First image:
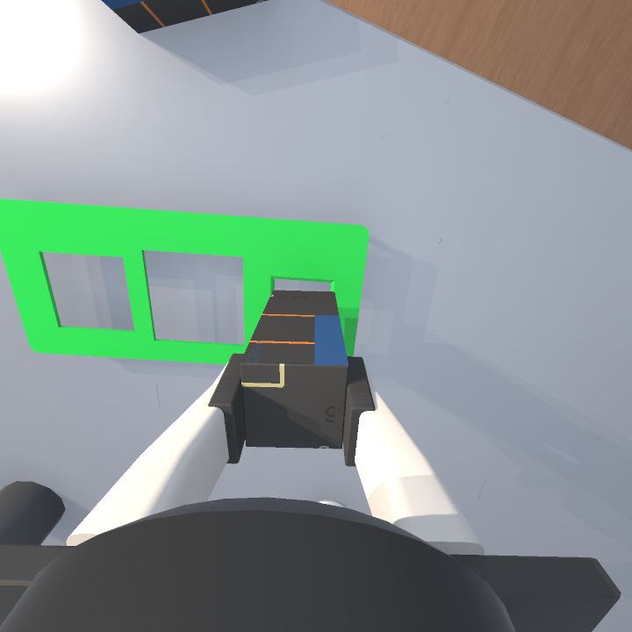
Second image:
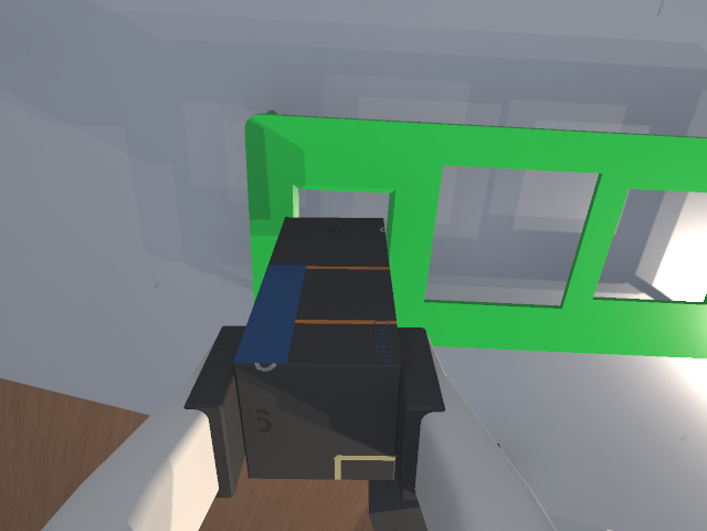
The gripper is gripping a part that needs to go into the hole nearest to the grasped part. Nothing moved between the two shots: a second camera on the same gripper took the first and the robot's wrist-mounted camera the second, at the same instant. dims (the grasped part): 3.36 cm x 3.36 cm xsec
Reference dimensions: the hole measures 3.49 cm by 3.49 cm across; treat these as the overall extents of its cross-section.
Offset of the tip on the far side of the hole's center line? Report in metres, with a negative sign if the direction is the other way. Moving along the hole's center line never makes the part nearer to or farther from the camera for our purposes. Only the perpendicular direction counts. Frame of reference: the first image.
-0.0013
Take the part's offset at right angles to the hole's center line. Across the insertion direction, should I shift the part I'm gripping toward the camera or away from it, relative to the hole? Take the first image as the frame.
I should shift it away from the camera.
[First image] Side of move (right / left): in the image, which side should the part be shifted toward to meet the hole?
Left
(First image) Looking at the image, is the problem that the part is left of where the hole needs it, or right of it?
It's right of it.
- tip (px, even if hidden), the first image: (303,319)
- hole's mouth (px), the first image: (301,308)
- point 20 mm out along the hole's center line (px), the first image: (299,320)
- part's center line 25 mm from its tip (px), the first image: (301,338)
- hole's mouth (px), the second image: (342,234)
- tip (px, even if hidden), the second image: (334,260)
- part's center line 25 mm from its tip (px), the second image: (331,297)
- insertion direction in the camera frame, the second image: [0.01, -0.46, 0.89]
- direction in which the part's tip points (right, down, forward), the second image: [0.01, -0.46, 0.89]
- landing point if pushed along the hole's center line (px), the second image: (337,236)
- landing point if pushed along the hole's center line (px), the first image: (304,306)
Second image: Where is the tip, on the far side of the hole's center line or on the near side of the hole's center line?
far side
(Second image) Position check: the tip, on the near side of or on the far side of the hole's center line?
far side
